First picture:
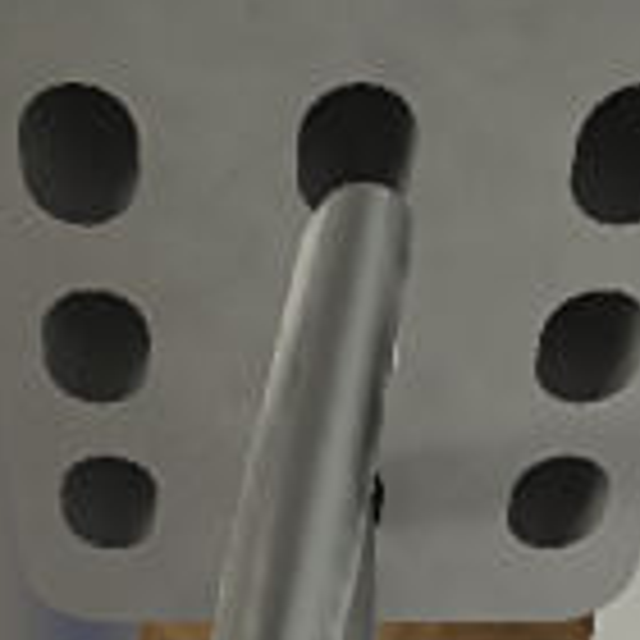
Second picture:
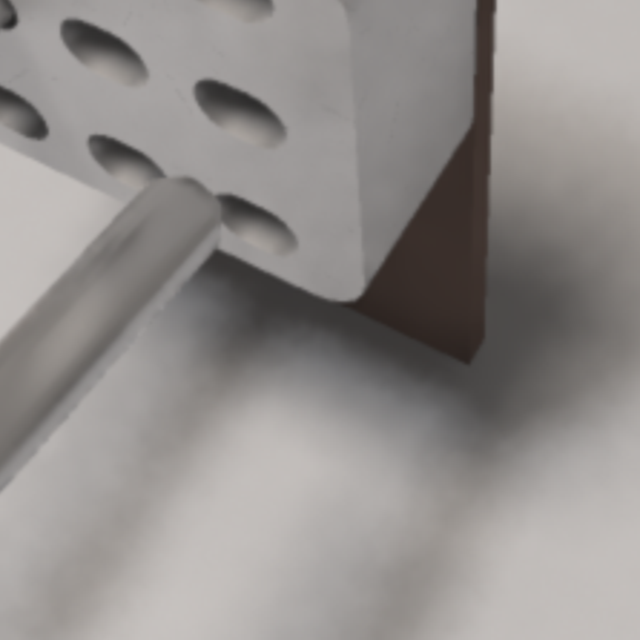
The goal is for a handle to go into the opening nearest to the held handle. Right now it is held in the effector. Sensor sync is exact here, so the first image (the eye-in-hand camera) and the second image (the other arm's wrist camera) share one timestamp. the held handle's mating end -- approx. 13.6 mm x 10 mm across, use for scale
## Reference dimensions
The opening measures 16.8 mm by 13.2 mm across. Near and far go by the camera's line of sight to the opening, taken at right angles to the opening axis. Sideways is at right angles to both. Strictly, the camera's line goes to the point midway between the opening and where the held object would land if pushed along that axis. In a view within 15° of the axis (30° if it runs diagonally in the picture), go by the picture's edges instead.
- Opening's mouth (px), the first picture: (356, 156)
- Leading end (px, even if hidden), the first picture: (361, 218)
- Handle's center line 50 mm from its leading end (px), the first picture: (290, 569)
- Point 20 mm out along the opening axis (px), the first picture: (365, 267)
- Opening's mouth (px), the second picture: (240, 114)
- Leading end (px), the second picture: (198, 197)
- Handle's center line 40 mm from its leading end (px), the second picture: (25, 387)
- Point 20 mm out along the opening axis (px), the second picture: (166, 212)
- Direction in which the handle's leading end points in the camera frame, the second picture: [0.49, -0.54, 0.69]
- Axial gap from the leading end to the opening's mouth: 15.7 mm
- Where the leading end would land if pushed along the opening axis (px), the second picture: (255, 120)
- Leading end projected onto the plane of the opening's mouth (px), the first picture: (355, 132)
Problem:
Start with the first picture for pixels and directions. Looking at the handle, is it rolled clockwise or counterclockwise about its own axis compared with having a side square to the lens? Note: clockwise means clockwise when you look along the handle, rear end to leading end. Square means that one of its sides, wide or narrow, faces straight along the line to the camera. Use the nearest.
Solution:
Clockwise
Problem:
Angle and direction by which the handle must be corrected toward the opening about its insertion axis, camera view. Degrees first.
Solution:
25.0° counterclockwise
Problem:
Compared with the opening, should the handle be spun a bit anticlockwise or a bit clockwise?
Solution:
anticlockwise
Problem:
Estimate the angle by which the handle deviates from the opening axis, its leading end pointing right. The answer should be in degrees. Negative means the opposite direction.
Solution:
+9.5
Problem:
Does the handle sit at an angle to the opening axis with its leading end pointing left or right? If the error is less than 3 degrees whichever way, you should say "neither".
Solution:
Right
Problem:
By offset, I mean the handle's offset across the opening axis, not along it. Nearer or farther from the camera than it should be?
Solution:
nearer
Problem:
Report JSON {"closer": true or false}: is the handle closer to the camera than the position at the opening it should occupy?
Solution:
{"closer": true}
